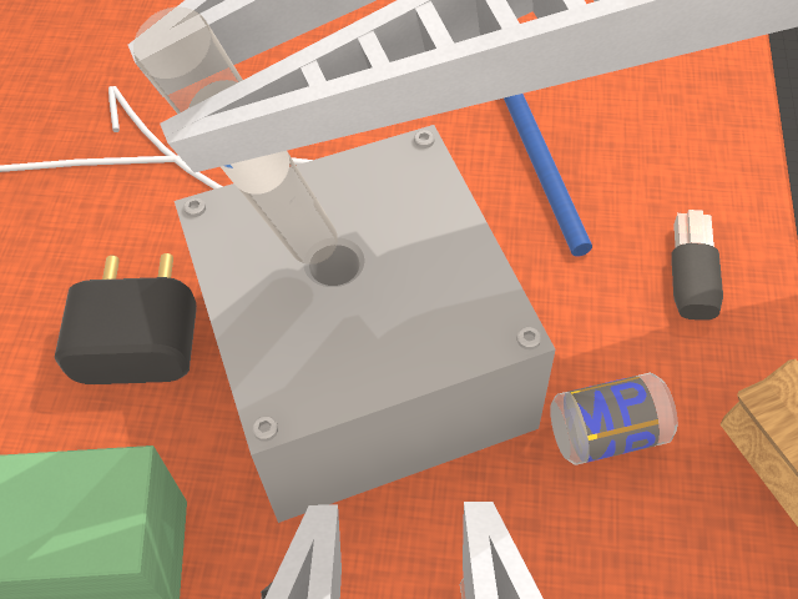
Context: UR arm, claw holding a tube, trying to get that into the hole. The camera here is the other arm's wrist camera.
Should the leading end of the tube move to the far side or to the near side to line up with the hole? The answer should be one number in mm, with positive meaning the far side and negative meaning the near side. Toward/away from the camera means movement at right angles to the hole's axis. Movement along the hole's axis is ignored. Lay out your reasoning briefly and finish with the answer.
Tip at (313, 241), hole at (334, 261)
Gap along the axis ≈ 12.6 mm
Pushed straight in, it lands at (318, 267)
Its miss has a component of 2.8 px to the near side
Scale that way ≈ 2.76 px/mm
Offset = 2.8 / 2.76 = 1.0 mm
So: 1.0

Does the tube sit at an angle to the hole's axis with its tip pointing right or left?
right

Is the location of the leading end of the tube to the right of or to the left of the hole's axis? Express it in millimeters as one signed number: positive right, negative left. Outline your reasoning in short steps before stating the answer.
Tip at (313, 241), hole at (334, 261)
Gap along the axis ≈ 12.6 mm
Pushed straight in, it lands at (318, 267)
Its miss has a component of 16.3 px left
Scale that way ≈ 3.42 px/mm
Offset = 16.3 / 3.42 = 4.8 mm
So: -4.8

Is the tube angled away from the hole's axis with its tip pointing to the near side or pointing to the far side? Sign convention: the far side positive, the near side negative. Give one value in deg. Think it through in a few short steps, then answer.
Tip at (313, 241)
50 mm back along its center line: (261, 168)
If it were straight, that would be at (290, 113)
The difference has a component of 42.1 px to the near side
At about 3.13 px/mm, that's 42.1 / 3.13 = 13.5 mm
Its rear end leans asin(13.5 / 50) = 16° that way, so its tip points to the far side
So: 16
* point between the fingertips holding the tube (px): (161, 109)
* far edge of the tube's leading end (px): (309, 221)
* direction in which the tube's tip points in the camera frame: [0.15, 0.28, 0.95]
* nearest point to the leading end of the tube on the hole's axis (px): (329, 235)
